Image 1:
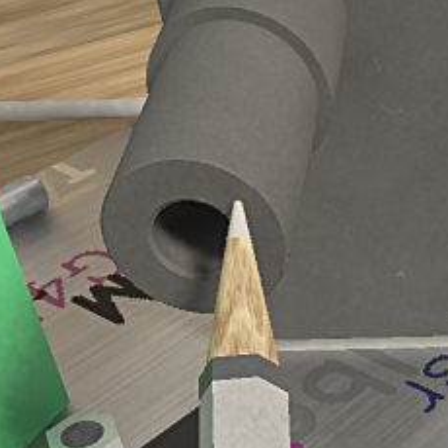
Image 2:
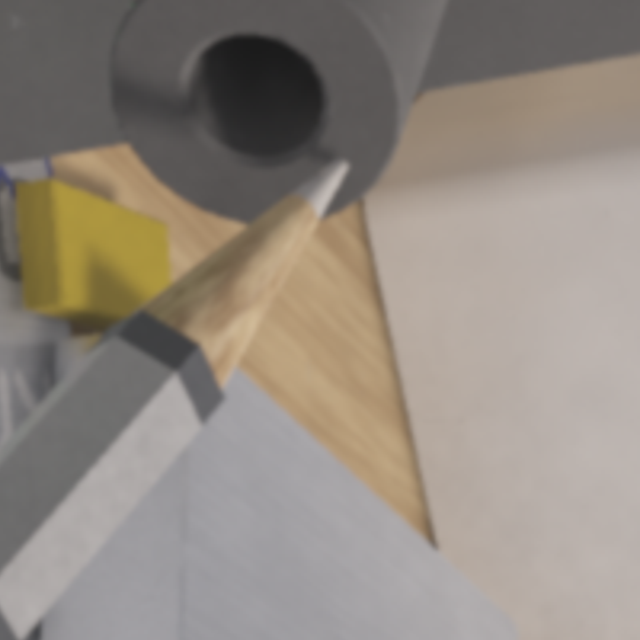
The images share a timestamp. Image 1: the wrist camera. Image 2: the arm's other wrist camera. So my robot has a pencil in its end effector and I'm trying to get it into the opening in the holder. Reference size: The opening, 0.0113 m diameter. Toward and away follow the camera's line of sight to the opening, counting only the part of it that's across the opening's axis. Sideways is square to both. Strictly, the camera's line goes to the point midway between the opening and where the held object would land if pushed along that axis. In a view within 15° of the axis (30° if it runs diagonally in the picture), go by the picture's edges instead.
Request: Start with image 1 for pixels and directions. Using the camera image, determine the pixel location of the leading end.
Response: [237, 203]

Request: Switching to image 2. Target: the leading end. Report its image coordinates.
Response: [342, 163]

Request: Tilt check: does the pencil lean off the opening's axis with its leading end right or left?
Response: right

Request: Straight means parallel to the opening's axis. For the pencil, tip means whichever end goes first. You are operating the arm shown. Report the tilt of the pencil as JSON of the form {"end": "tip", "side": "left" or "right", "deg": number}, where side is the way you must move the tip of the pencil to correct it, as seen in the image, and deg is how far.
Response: {"end": "tip", "side": "left", "deg": 16}

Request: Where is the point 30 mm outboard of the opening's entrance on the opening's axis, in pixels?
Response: [159, 307]

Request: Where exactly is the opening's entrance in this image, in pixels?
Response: [253, 100]

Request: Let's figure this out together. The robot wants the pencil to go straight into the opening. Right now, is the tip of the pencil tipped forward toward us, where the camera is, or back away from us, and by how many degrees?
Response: Forward toward us, 18 degrees.

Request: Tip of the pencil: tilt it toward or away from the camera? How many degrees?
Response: Away, 18°

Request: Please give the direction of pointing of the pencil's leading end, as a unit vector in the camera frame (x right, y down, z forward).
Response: [0.53, -0.67, 0.52]

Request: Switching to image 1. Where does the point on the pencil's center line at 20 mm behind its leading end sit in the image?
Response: [241, 336]

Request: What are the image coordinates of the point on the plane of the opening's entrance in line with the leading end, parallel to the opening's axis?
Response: [238, 202]

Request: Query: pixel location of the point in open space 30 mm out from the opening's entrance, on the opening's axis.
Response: [151, 380]

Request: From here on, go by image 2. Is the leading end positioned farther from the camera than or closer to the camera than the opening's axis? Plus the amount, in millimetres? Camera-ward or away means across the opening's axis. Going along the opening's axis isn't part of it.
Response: 2 mm farther

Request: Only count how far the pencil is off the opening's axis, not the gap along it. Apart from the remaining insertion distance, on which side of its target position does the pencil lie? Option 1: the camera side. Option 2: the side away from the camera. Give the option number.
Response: 2

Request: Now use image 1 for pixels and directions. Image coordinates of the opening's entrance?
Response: [195, 240]

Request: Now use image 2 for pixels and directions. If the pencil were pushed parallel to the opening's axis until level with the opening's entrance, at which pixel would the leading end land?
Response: [342, 161]

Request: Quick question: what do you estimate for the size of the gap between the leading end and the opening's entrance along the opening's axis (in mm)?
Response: 0
